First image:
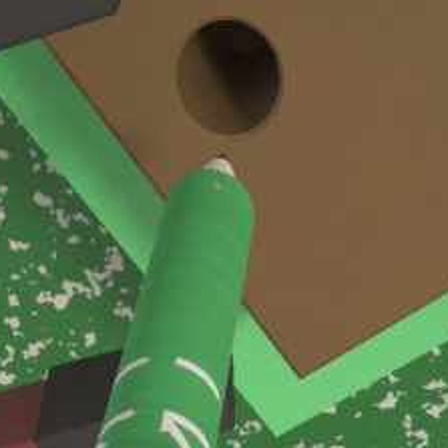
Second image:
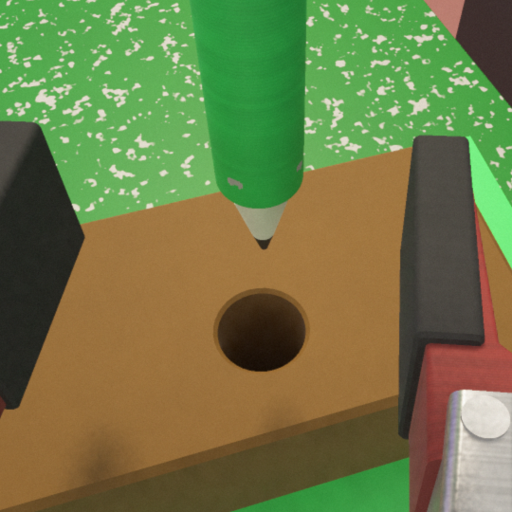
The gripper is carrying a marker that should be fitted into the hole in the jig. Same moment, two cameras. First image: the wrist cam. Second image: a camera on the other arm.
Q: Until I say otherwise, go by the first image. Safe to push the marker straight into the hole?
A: No. Shift the marker 2.2 mm to the left. Then guide it straight in.
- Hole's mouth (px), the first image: (227, 81)
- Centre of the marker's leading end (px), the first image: (222, 157)
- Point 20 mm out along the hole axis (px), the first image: (216, 128)
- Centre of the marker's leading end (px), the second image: (264, 246)
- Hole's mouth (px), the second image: (261, 329)
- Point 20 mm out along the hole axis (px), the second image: (257, 280)
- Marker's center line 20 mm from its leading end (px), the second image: (259, 173)
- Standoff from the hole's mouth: 29.1 mm
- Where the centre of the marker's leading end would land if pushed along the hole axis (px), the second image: (268, 323)
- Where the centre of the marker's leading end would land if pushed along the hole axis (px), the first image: (238, 87)

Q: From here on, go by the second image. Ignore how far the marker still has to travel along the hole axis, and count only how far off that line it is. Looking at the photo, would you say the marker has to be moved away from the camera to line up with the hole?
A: No

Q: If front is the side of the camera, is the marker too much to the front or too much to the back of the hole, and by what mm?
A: Too much to the back, 1.4 mm.
